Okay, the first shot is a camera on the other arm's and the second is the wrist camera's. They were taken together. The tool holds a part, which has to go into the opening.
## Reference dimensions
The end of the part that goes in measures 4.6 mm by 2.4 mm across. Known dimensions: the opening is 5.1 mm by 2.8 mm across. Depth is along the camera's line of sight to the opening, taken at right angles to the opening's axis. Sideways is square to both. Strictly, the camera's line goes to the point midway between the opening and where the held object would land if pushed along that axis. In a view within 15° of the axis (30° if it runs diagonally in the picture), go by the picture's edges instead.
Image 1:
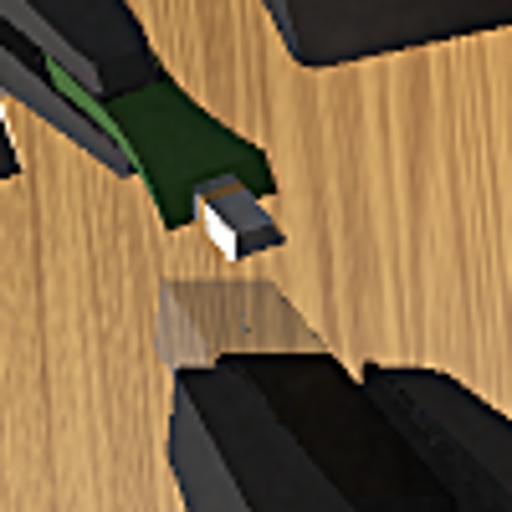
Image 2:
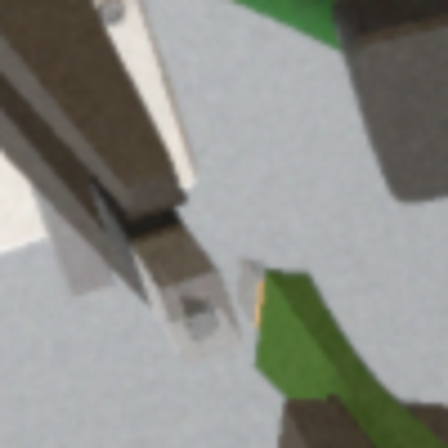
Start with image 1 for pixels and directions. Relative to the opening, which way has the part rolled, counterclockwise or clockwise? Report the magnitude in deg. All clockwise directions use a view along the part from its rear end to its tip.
Clockwise, 22 degrees
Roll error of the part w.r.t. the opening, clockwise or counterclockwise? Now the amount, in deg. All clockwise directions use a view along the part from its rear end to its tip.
Clockwise, 22 degrees
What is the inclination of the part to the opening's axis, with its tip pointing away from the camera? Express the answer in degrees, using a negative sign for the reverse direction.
-1
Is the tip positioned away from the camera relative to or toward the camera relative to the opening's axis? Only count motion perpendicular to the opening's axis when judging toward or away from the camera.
Toward
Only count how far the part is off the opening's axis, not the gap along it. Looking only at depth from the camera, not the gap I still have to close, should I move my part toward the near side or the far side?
Toward the far side.
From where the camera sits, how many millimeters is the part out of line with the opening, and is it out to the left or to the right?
6.2 mm, to the right
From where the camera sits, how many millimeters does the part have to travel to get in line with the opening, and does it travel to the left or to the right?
6.2 mm, to the left
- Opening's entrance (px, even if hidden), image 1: (212, 314)
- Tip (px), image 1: (257, 240)
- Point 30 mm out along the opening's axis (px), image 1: (84, 144)
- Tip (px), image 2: (249, 276)
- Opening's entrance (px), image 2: (201, 317)
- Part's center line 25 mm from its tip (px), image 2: (358, 422)
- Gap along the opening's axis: 2.2 mm
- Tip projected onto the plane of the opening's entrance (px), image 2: (241, 266)
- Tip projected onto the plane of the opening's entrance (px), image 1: (269, 254)
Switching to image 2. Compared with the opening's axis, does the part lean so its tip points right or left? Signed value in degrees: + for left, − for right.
-1
